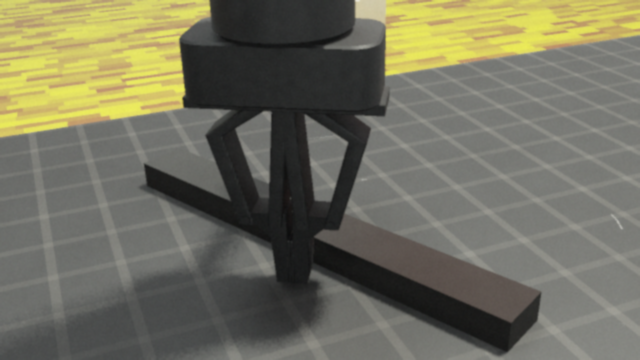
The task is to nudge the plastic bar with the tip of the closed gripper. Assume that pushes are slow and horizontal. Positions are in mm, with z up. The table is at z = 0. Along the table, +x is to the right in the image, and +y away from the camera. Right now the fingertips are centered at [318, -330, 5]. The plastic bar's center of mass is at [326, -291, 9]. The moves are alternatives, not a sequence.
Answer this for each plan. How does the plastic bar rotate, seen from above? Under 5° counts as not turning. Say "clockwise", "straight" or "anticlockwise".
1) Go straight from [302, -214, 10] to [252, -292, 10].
anticlockwise
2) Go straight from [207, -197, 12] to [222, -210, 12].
straight
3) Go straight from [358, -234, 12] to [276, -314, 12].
anticlockwise
